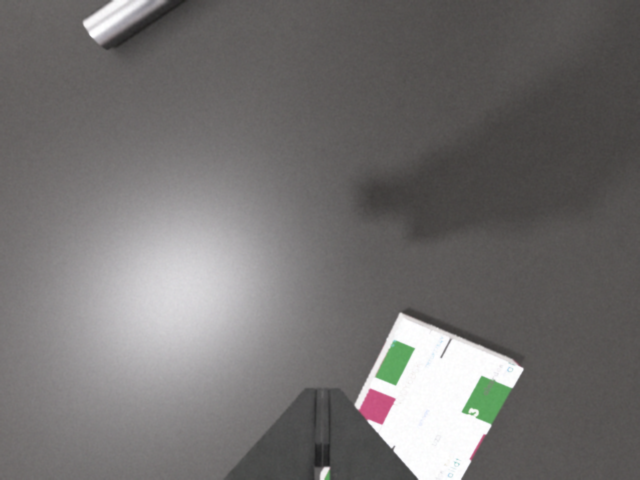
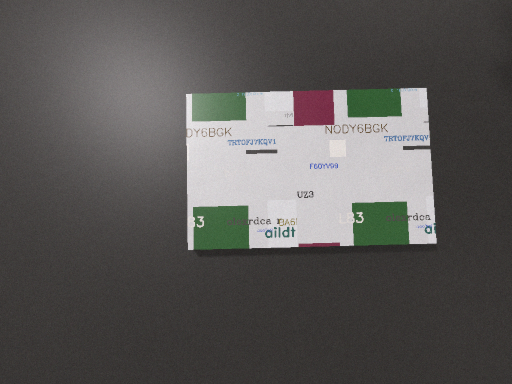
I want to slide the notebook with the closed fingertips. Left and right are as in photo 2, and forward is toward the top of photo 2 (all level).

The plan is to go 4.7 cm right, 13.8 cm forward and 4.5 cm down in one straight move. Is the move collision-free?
Yes.
